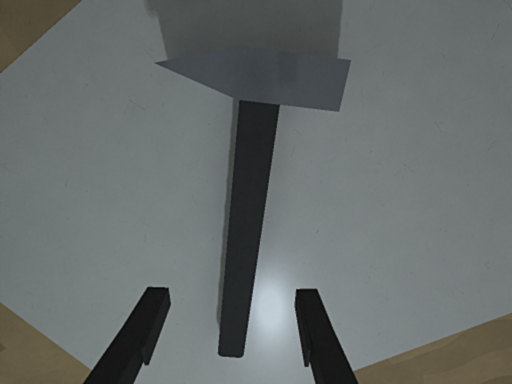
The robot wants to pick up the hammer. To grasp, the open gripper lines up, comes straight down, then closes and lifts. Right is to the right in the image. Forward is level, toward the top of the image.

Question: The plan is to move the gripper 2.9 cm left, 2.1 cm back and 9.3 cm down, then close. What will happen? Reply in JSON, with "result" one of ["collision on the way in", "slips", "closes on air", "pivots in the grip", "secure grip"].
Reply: {"result": "collision on the way in"}

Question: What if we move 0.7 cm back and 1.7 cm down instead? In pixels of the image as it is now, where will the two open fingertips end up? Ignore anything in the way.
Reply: [181, 283] and [291, 284]

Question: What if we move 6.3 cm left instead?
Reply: [43, 294] and [168, 296]

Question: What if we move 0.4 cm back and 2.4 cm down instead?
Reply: [183, 270] and [289, 271]
